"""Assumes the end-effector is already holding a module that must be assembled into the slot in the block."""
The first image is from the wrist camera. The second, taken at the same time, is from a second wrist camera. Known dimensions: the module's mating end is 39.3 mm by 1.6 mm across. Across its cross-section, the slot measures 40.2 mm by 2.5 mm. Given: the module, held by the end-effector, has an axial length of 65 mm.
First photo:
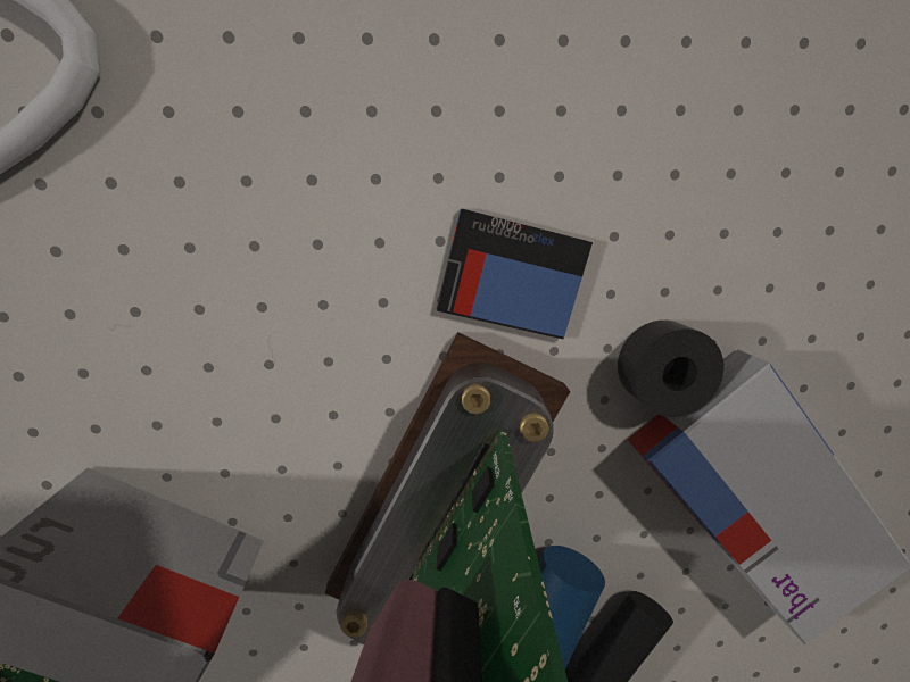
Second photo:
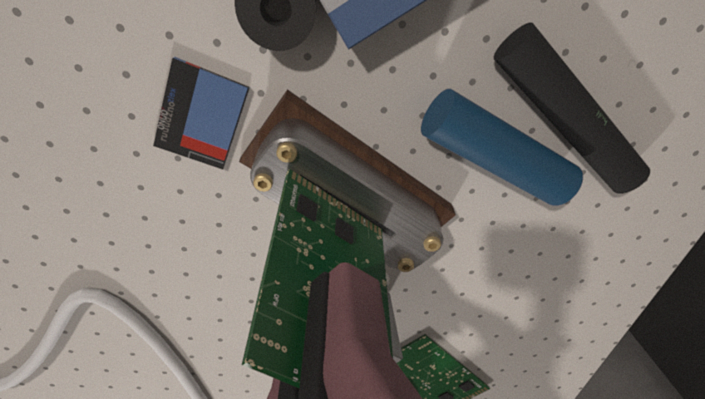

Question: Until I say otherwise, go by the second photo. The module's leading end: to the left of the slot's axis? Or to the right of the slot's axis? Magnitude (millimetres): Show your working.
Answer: Tip at (336, 202), slot at (348, 208)
Gap along the axis ≈ 0.2 mm
Pushed straight in, it lands at (336, 201)
Its miss has a component of 12.0 px to the left
Scale that way ≈ 2.99 px/mm
Offset = 12.0 / 2.99 = 4.0 mm
=> Left, 4.0 mm
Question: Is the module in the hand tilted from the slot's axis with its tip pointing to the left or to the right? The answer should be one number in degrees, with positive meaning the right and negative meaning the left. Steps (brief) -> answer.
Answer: Tip at (336, 202)
20 mm back along its center line: (334, 243)
If it were straight, that would be at (334, 243)
The difference has a component of 0.0 px to the left
At about 3.42 px/mm, that's 0.0 / 3.42 = 0.0 mm
Its back end leans asin(0.0 / 20) = 0° that way
=> 0
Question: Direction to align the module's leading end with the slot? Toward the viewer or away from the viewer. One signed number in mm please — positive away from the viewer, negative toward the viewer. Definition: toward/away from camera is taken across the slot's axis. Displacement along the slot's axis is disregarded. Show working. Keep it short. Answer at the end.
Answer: The second photo: tip at (336, 202), slot at (348, 208)
The first photo: tip at (458, 503), slot at (448, 521)
Let g be the gap along the axis, d the offset away from the second photo's camera, and s the offset to the right in the second photo
s ≈ -4.0 mm
In the second photo it looks -2.2 mm out along the axis: 0.63 g + 0.78 d + 0.02 s = -2.2
In the first photo it looks 2.1 mm across the axis (right is positive): -0.98 d + 0.19 s = 2.1
Solving: g = 0.2 mm, d = -2.9 mm
=> 2.9
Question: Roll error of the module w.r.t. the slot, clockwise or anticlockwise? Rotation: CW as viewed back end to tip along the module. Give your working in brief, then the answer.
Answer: Across its tip, its midline runs from (288, 170) to (380, 230)
Matched to the slot, that would run from (287, 171) to (381, 229)
So it's rolled about 2° clockwise
=> Clockwise
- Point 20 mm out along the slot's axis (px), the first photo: (446, 581)
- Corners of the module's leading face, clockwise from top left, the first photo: (499, 429), (506, 433), (419, 573), (413, 570)
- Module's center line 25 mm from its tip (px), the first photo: (458, 578)
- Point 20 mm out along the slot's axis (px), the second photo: (348, 250)
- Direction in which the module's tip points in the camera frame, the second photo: [0.00, -0.61, 0.79]
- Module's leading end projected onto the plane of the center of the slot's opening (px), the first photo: (458, 503)
